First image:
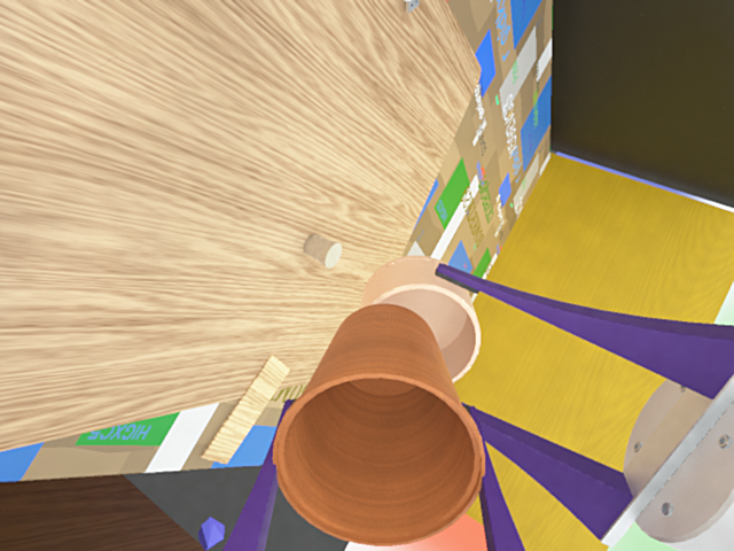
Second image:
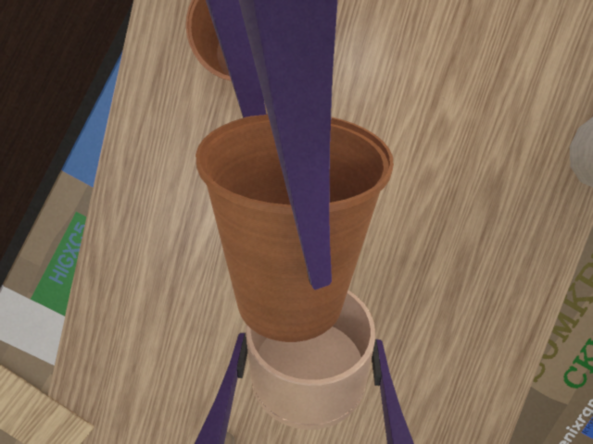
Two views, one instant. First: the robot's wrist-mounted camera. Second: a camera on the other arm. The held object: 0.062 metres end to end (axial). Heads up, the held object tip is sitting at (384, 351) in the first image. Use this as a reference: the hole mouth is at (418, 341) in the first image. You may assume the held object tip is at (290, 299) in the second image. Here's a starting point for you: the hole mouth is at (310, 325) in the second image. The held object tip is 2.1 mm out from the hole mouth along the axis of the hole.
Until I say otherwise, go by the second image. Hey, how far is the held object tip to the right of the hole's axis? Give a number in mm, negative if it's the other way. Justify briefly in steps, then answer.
Tip at (290, 299), hole at (310, 325)
Gap along the axis ≈ 2.1 mm
Pushed straight in, it lands at (290, 302)
Its miss has a component of 20.7 px left
Scale that way ≈ 2.69 px/mm
Offset = 20.7 / 2.69 = 7.7 mm
Answer: -7.7

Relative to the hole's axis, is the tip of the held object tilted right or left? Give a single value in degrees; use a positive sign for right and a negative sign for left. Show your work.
Tip at (290, 299)
30 mm back along its center line: (292, 237)
If it were straight, that would be at (289, 239)
The difference has a component of 2.5 px right
At about 2.99 px/mm, that's 2.5 / 2.99 = 0.8 mm
Its rear end leans asin(0.8 / 30) = 2° that way, so its tip points left
Answer: -2

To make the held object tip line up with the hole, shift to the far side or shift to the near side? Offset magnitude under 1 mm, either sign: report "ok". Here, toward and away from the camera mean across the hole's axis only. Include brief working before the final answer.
The second image: tip at (290, 299), hole at (310, 325)
The first image: tip at (384, 351), hole at (418, 341)
Let g be the gap along the axis, d the offset away from the second image's camera, and s the offset to the right in the second image
s ≈ -7.7 mm
In the second image it looks 9.4 mm out along the axis: 0.61 g + 0.79 d + 0.03 s = 9.4
In the first image it looks 3.0 mm out along the axis: 0.5 g - 0.38 d - 0.78 s = 3.0
Solving: g = 2.1 mm, d = 10.6 mm
Answer: near side

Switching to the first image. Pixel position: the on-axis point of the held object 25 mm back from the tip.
(382, 388)

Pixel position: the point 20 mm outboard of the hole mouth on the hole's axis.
(420, 370)

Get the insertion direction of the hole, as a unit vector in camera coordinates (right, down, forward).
[0.05, -0.38, 0.92]

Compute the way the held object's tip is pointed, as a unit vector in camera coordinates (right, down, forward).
[0.06, -0.35, 0.93]

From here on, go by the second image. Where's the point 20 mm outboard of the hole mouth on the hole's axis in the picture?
(311, 287)

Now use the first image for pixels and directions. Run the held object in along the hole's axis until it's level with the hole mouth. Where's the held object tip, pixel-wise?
(384, 348)
